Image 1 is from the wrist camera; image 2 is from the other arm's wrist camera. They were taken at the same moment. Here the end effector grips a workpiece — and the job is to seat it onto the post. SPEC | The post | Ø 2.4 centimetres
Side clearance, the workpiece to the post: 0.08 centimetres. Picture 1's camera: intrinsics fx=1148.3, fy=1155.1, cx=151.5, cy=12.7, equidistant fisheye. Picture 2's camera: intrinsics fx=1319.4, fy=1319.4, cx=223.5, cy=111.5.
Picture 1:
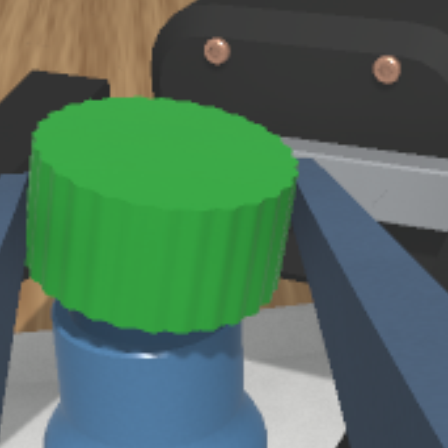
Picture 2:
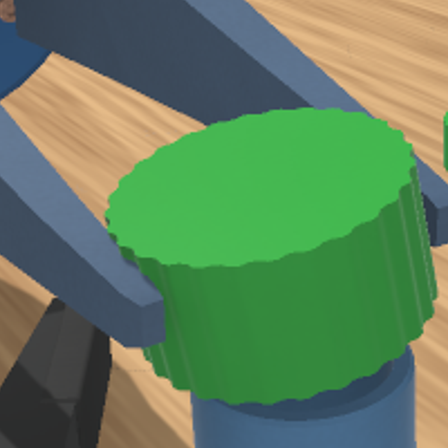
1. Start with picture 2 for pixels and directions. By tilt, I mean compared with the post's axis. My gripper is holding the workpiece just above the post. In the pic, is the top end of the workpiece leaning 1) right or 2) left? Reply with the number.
2
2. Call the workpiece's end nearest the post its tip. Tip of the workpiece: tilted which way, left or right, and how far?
8° to the right
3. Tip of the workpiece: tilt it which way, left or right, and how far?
8° to the left
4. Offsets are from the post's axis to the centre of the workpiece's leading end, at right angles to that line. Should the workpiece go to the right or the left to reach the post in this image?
The right
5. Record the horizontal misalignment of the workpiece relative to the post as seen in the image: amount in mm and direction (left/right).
1.1 mm left
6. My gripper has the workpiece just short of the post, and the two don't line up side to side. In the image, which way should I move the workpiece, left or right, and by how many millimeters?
Right, 1.1 mm
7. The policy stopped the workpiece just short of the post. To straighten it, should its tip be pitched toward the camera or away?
Its tip should be pitched toward the camera.
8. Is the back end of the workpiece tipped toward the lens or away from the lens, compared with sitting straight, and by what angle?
Toward the lens, 4°
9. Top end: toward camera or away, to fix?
away
